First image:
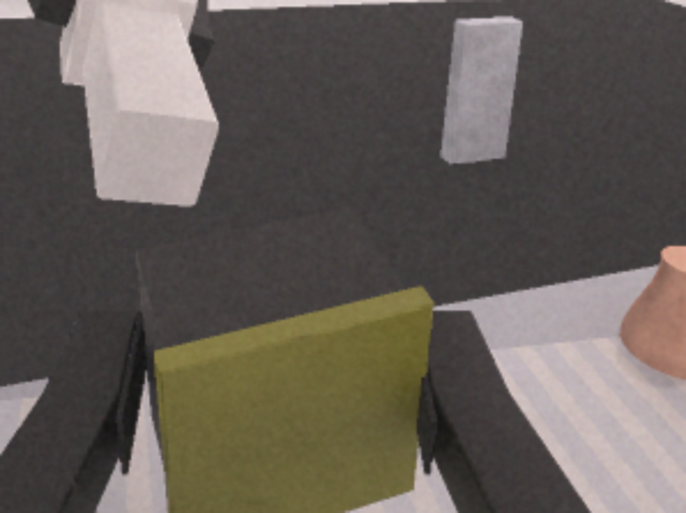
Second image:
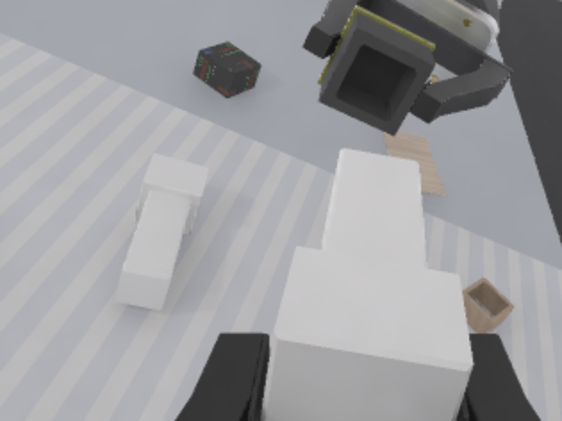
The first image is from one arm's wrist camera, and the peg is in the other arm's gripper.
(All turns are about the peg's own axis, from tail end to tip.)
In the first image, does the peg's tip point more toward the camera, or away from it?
toward
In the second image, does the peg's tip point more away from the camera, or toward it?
away
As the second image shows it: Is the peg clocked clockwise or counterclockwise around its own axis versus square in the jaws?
clockwise
